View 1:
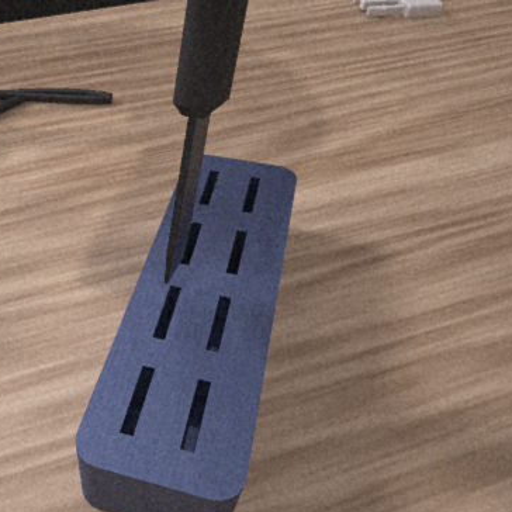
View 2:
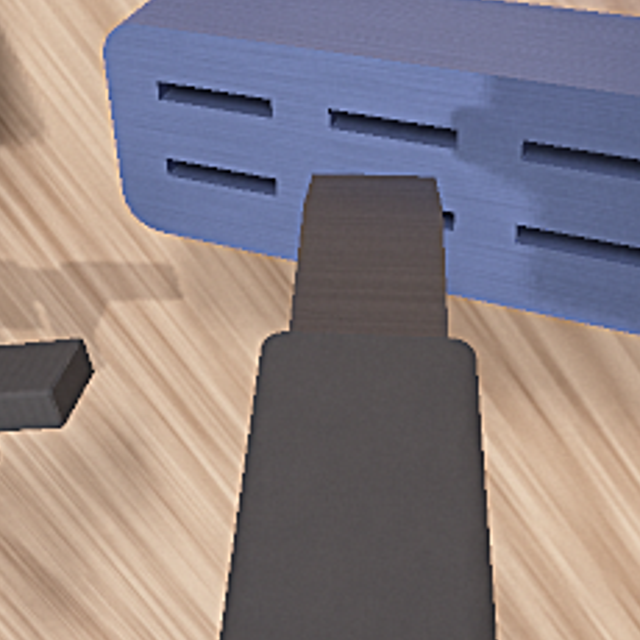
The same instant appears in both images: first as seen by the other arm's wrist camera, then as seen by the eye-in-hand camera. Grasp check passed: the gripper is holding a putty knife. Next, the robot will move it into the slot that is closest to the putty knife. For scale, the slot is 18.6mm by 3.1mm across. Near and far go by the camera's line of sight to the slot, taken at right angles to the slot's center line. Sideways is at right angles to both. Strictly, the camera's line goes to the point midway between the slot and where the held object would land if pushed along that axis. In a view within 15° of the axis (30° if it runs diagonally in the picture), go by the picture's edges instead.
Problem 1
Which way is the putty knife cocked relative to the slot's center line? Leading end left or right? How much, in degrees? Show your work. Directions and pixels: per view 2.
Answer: Leading end at [373, 177]
50 mm back along its center line: [364, 447]
If it were straight, that would be at [197, 420]
The difference has a component of 147.9 px right
At about 10.08 px/mm, that's 147.9 / 10.08 = 14.7 mm
Its tail end leans asin(14.7 / 50) = 17° that way, so its leading end points left
Answer: left, 17°
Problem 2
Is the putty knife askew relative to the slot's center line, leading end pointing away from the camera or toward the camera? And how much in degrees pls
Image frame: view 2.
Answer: away, 10°
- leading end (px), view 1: [173, 270]
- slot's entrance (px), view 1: [167, 311]
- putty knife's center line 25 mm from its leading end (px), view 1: [191, 163]
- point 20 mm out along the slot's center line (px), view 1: [173, 251]
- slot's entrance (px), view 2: [392, 129]
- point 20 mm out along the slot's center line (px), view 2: [337, 202]
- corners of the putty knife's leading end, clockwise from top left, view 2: [312, 173], [435, 176], [434, 181], [312, 178]
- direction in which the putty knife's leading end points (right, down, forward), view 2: [0.10, -0.59, 0.80]
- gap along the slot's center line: 12.5 mm
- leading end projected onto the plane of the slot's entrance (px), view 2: [406, 132]
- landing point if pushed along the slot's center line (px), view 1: [170, 306]
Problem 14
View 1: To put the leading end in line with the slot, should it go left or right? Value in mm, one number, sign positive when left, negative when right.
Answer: +0.6
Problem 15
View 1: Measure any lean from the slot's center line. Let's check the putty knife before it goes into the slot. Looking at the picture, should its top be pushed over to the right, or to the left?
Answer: Left
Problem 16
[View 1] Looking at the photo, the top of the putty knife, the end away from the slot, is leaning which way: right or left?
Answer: right
